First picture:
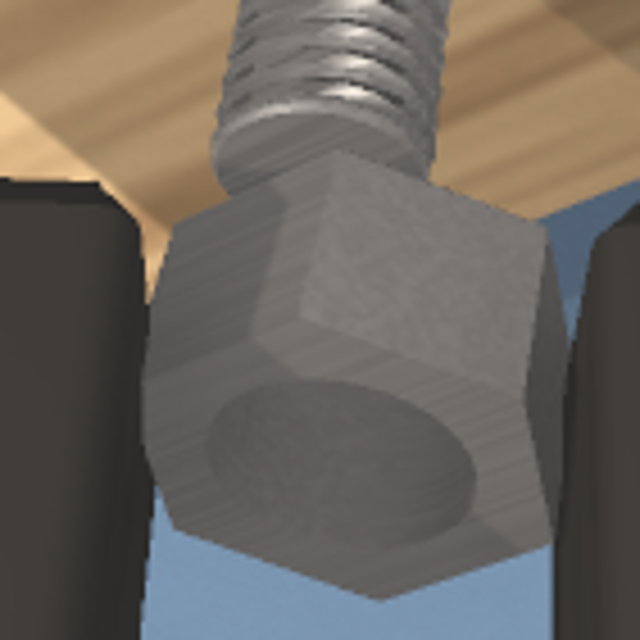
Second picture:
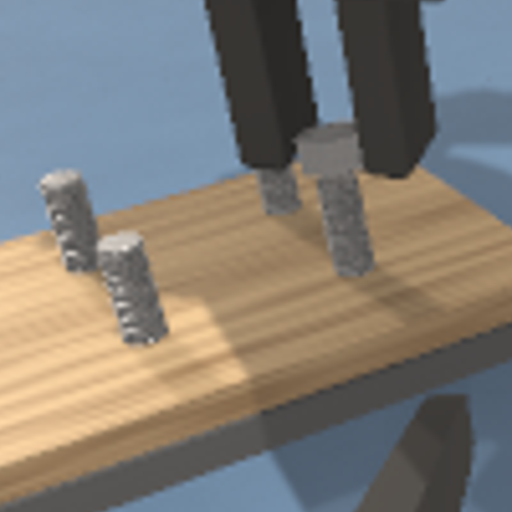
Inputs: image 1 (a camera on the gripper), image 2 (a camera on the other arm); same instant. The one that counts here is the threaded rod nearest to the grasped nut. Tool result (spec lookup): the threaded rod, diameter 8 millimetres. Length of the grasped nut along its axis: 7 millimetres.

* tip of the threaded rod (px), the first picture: (319, 174)
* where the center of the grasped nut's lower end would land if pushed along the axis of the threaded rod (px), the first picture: (388, 209)
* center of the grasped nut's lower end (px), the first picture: (378, 291)

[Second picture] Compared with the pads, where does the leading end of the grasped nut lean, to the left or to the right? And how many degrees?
Unclear from this view: probably between 19° left and 15° right. I'd look again from closer, or from another side.

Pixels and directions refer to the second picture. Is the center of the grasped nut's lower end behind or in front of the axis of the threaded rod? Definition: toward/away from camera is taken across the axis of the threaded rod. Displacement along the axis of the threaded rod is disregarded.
in front

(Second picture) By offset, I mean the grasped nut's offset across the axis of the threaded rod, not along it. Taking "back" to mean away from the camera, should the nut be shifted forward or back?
back
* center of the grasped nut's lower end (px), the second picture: (342, 166)
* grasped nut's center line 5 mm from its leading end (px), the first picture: (351, 417)
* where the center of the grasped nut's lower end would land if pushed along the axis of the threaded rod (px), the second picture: (346, 182)
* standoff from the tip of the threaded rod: 0.33 cm
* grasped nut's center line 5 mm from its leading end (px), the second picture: (336, 140)
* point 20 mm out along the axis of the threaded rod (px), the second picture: (314, 76)
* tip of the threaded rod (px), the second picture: (336, 179)

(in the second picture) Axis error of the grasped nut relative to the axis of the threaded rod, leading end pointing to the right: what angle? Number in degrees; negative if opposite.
1

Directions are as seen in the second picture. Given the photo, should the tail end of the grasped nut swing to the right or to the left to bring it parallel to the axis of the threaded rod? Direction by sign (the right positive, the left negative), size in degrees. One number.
1

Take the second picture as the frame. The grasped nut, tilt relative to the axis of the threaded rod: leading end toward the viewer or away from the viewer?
toward

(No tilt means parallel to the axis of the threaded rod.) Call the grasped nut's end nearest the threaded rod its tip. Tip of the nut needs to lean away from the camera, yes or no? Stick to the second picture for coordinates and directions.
Yes
